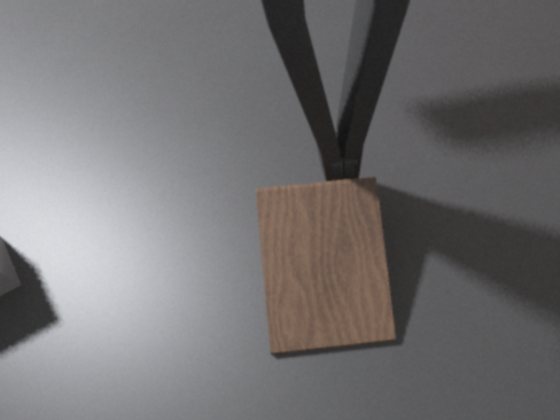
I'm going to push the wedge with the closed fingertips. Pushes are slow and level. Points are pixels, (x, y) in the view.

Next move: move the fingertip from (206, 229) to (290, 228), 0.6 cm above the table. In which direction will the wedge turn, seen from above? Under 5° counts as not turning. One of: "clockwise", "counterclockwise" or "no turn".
clockwise
